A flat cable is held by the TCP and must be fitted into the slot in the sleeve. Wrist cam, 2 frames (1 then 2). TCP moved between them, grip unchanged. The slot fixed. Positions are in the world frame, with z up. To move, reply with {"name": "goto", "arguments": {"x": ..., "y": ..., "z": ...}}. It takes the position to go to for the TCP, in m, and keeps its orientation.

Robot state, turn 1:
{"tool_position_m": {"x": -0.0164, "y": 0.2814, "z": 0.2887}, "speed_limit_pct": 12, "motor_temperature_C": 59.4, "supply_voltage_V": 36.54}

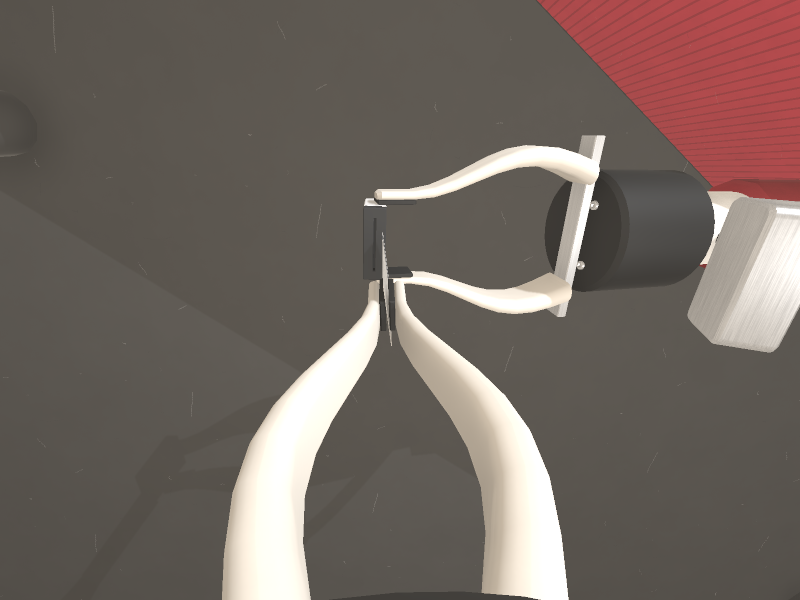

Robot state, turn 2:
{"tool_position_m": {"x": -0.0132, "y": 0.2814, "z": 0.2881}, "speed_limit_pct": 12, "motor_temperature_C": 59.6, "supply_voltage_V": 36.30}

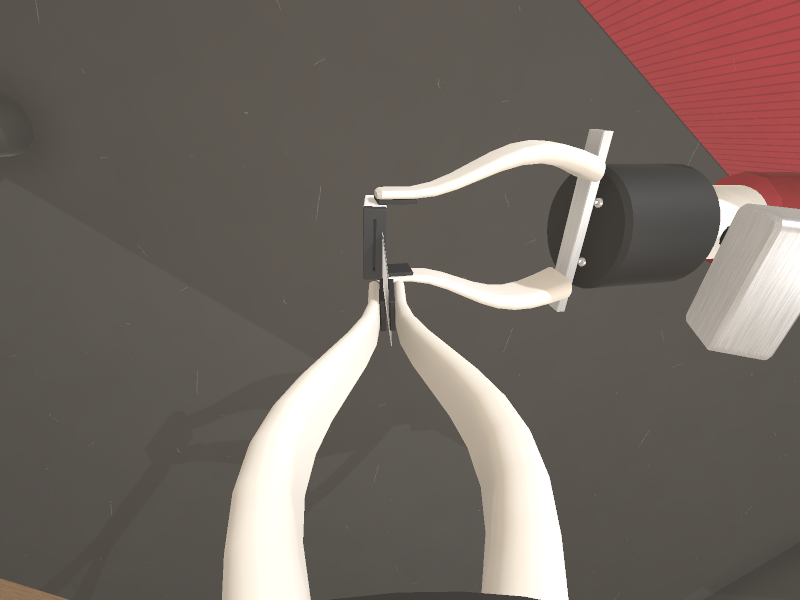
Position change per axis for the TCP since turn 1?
{"x": 0.0032, "y": 0.0000, "z": -0.0006}

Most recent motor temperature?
59.6 C

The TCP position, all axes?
{"x": -0.0132, "y": 0.2814, "z": 0.2881}

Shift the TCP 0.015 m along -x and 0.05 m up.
{"name": "goto", "arguments": {"x": -0.0282, "y": 0.2814, "z": 0.3381}}
